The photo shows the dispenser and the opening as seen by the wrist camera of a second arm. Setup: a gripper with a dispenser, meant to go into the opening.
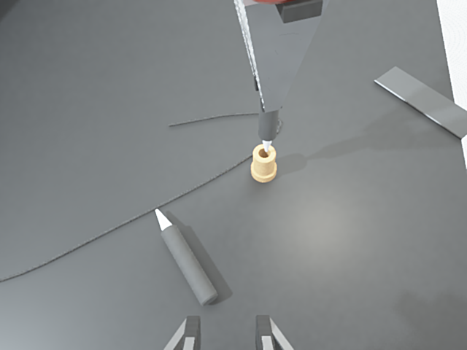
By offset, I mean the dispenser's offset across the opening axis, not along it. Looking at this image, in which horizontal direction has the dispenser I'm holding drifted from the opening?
To the right.
